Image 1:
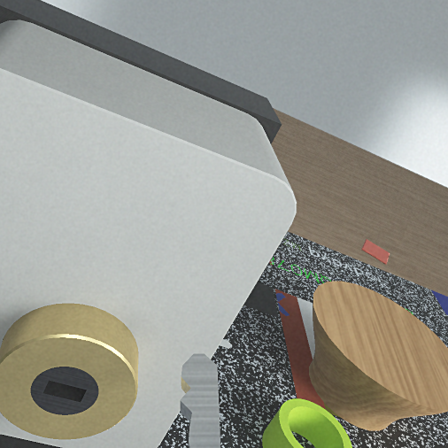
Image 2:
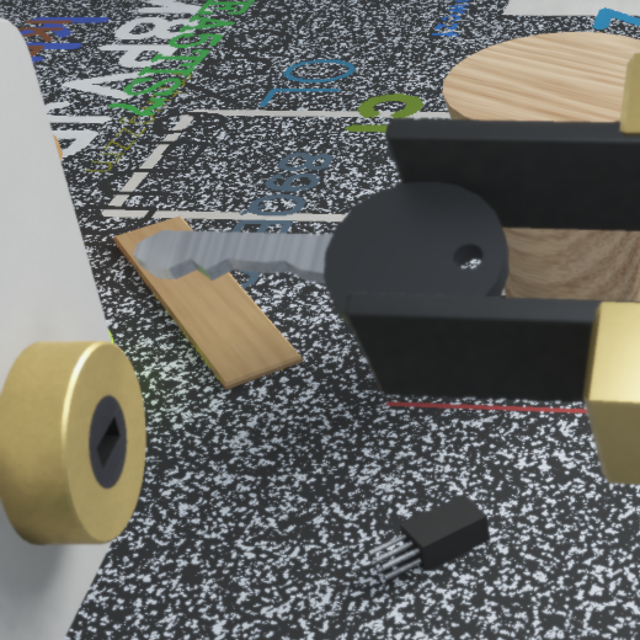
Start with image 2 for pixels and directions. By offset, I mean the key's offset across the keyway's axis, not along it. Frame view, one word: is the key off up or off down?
up

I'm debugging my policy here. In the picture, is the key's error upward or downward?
Upward

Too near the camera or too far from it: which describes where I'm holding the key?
Too far from it.

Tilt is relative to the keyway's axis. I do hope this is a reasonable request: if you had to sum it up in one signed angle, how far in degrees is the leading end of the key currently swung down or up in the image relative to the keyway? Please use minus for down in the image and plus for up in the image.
+2.9°

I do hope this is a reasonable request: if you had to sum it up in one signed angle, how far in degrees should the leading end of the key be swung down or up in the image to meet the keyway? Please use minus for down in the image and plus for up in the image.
-2.9°

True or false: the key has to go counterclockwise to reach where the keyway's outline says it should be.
False.

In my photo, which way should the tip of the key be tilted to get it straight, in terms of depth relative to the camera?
Toward the camera

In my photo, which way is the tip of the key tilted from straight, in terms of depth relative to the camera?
Away from the camera

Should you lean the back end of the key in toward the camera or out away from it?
away
